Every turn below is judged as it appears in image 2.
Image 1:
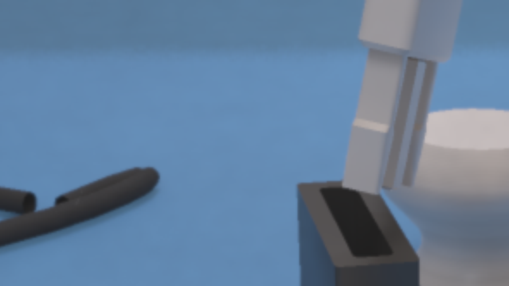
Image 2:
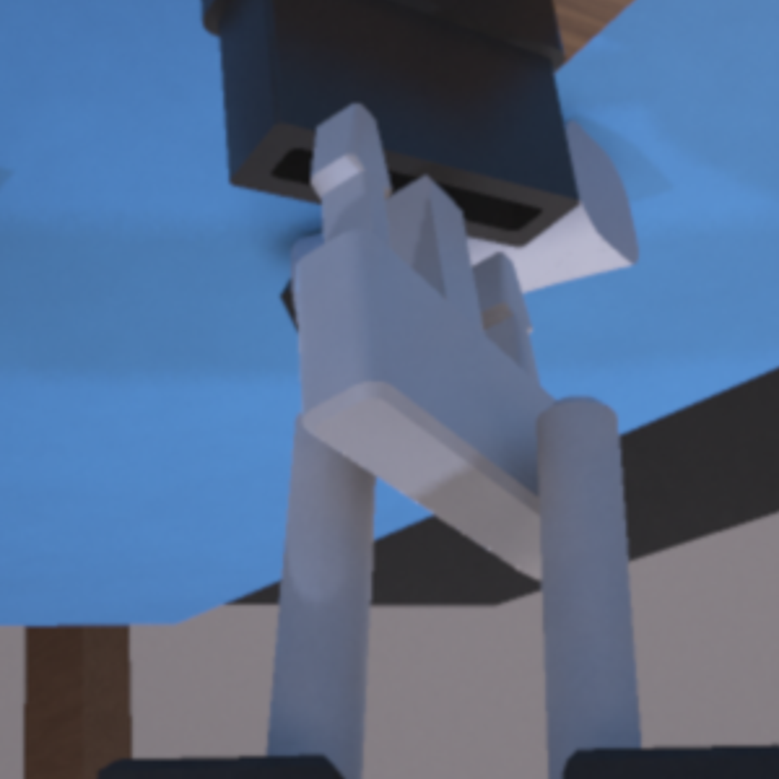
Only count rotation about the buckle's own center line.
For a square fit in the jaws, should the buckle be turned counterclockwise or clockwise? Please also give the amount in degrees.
Clockwise, 32 degrees
